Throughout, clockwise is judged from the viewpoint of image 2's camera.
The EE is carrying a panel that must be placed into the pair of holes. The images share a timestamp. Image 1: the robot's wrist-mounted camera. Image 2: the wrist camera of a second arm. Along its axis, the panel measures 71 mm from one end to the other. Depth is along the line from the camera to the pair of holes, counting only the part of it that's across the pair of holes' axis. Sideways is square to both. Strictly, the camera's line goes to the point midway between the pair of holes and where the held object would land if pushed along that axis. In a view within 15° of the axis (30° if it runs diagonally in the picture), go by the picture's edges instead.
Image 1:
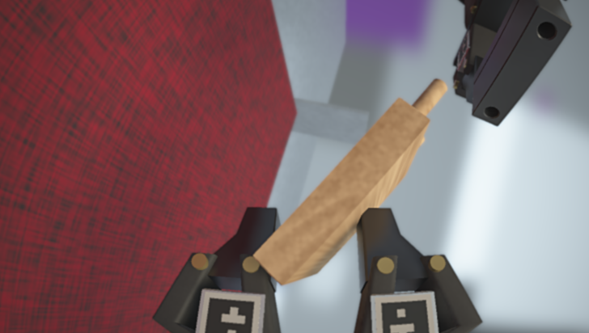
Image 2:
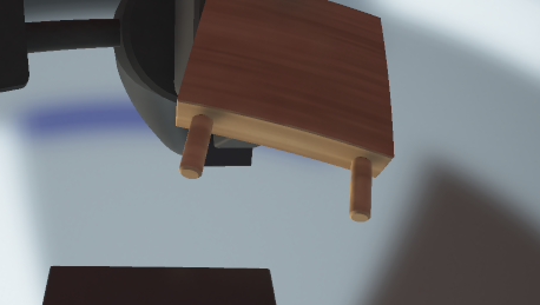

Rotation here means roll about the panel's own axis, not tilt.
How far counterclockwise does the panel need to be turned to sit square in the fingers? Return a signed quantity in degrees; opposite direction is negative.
12
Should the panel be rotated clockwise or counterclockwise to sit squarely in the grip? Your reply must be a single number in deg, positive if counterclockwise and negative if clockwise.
12
